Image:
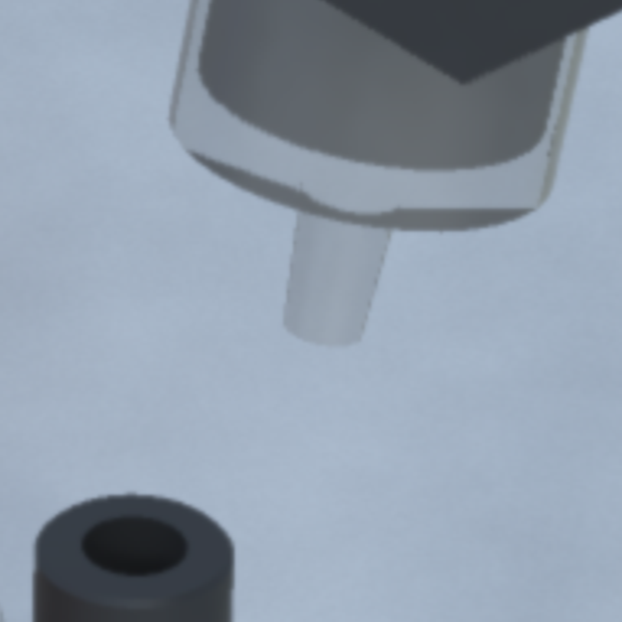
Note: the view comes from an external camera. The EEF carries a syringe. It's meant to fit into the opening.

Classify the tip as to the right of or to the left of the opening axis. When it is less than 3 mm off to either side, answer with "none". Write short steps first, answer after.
Tip at (322,328), opening at (134,546)
Gap along the axis ≈ 15.6 mm
Pushed straight in, it lands at (311,544)
Its miss has a component of 176.6 px right
Scale that way ≈ 16.52 px/mm
Offset = 176.6 / 16.52 = 10.7 mm
So: Right

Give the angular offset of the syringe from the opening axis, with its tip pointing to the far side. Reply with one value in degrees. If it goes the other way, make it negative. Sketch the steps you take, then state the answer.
If it were straight, the syringe would be seen about 58° from end-on
It's seen about 65° from end-on
Its rear end leans 65 - 58 = 7° to the far side, so its tip points to the near side
So: -7

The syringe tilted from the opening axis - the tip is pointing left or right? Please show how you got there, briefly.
Tip at (322,328)
10 mm back along its center line: (354,177)
If it were straight, that would be at (330,184)
The difference has a component of 24.0 px right
At about 17.19 px/mm, that's 24.0 / 17.19 = 1.4 mm
Its rear end leans asin(1.4 / 10) = 8° that way, so its tip points left
So: Left
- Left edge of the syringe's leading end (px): (283,322)
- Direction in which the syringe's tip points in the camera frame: [-0.12, 0.89, 0.45]
